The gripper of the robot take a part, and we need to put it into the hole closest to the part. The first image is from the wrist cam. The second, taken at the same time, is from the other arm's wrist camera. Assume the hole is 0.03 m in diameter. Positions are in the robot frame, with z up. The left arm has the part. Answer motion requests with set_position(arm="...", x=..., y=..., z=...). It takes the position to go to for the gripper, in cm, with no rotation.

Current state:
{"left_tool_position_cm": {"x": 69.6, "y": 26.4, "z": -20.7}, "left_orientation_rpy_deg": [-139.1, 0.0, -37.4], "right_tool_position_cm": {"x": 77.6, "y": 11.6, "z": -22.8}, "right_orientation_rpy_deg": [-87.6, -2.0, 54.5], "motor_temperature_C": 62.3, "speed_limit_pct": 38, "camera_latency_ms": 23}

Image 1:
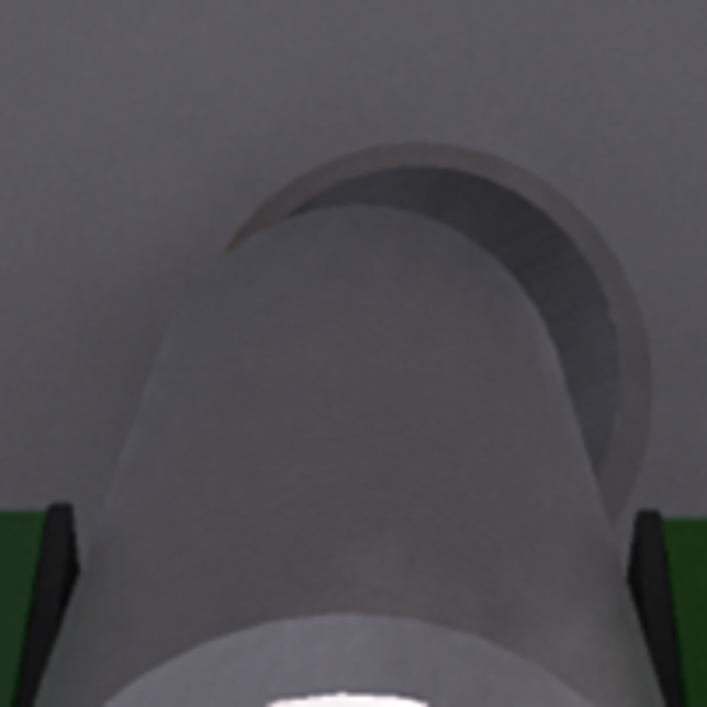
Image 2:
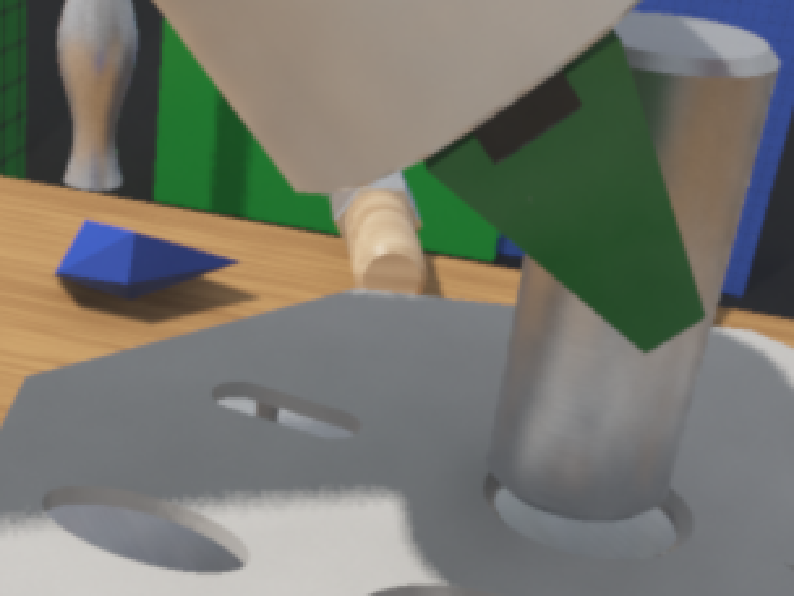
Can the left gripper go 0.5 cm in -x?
set_position(arm="left", x=69.1, y=26.4, z=-20.7)
